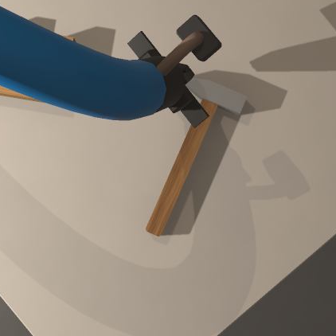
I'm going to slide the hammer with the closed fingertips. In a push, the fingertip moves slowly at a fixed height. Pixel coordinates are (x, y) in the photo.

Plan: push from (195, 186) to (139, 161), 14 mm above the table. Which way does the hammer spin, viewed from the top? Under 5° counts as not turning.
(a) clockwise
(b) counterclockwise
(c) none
a
